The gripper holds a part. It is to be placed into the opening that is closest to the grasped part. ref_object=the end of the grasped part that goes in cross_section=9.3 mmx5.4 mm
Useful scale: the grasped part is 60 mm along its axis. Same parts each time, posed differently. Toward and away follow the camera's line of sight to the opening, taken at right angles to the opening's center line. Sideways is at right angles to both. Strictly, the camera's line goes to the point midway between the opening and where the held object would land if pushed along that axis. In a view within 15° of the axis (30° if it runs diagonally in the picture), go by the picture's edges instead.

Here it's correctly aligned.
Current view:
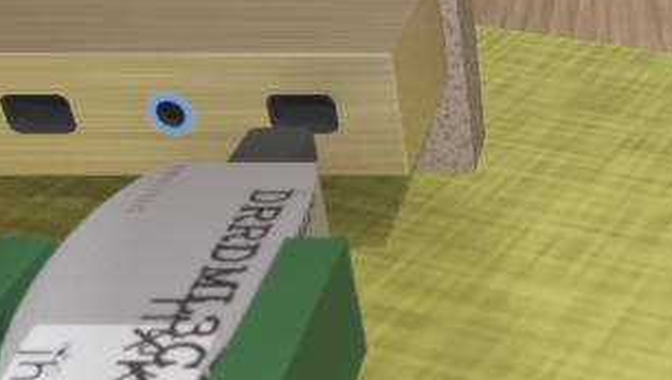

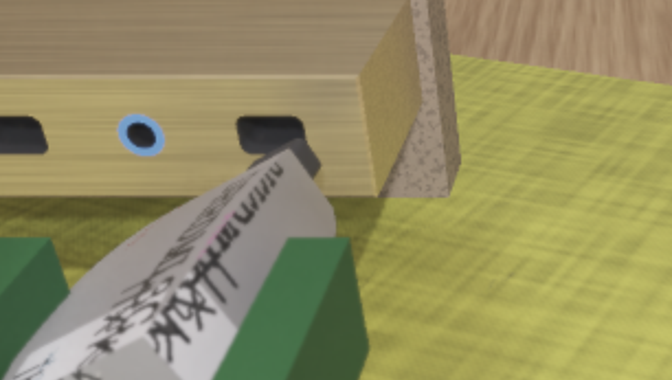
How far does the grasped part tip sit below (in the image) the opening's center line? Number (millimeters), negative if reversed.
-0.2
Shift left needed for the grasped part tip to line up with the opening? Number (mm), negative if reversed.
+5.3
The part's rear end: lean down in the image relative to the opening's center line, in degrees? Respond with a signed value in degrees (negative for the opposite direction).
-2.7

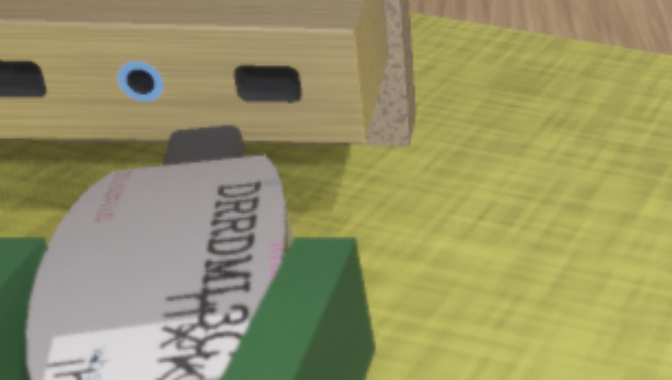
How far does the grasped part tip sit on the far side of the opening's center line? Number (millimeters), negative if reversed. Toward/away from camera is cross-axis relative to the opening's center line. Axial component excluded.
-0.9
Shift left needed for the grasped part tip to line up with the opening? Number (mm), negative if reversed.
-3.6

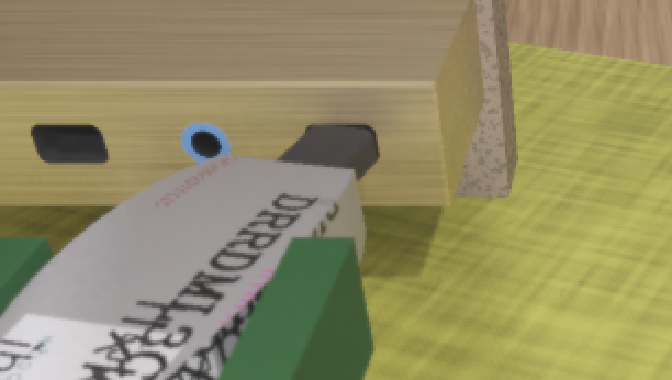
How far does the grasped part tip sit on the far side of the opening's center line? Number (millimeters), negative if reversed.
-2.7
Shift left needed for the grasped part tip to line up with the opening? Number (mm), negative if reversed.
+0.3
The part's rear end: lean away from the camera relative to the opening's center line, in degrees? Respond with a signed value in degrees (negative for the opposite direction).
+7.5

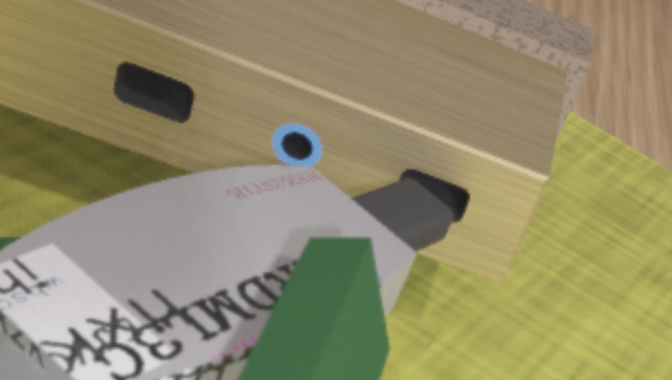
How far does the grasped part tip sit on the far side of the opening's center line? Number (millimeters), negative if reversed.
-0.1
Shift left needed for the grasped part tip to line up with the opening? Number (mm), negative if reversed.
-0.2

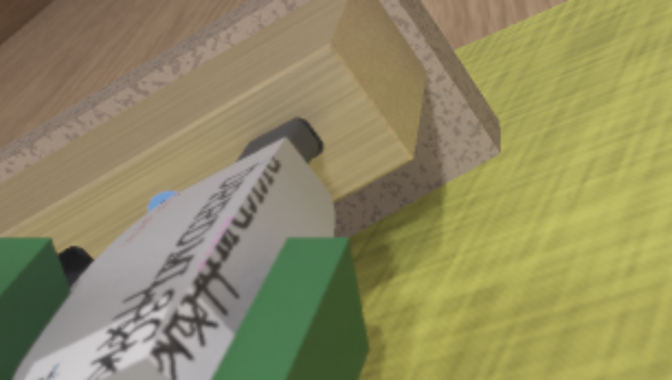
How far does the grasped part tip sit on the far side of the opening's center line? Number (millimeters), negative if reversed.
-1.4
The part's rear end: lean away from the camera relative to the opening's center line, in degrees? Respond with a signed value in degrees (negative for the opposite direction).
+6.7

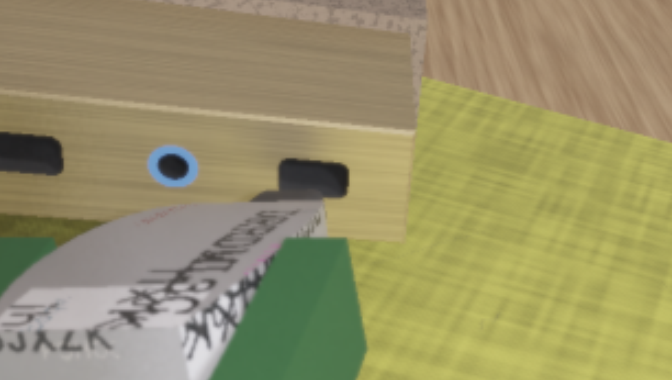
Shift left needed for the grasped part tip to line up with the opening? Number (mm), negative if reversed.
-2.4
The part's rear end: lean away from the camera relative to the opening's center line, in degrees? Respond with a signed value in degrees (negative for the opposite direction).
-12.6

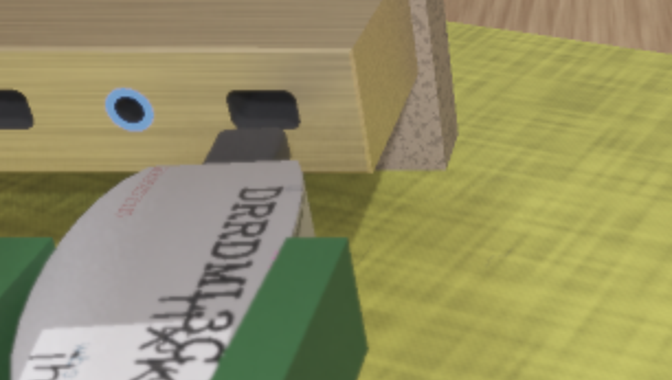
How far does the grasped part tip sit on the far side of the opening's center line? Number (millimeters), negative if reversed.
+0.2
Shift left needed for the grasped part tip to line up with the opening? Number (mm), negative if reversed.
+1.7
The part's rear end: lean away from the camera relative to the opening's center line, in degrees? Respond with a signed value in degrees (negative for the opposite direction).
-3.6
